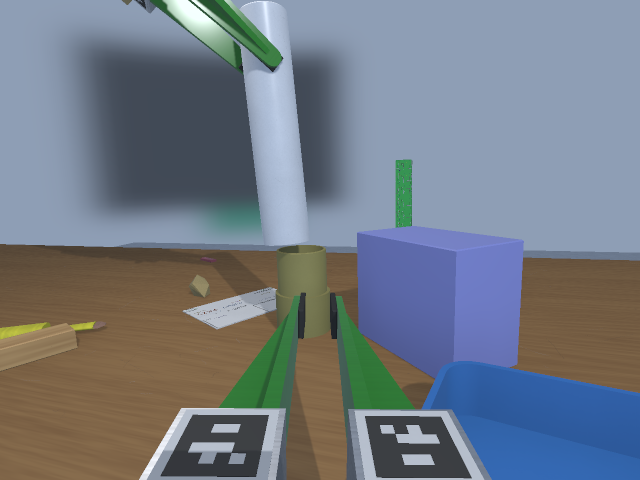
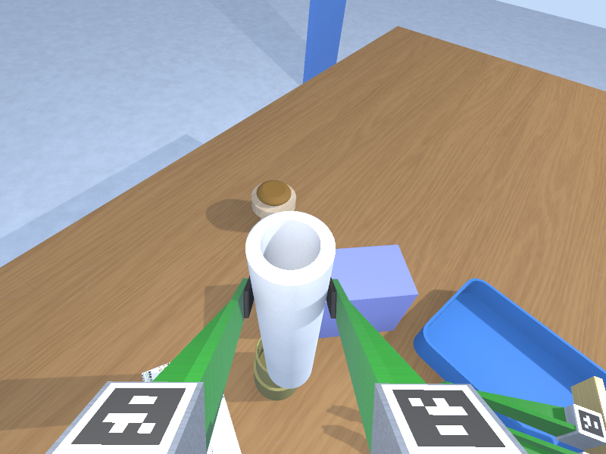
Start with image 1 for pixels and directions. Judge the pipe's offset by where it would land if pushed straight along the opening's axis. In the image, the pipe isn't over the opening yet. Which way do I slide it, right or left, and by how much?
Right, 8.9 mm
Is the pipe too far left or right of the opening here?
left
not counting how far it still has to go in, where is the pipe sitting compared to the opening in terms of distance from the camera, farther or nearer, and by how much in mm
nearer, 9.2 mm
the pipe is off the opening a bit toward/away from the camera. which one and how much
toward, 9.2 mm
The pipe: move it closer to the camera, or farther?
Farther
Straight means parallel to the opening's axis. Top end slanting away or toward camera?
away
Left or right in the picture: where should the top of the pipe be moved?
Right
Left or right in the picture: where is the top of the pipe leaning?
Left
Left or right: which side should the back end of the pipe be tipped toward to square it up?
Right
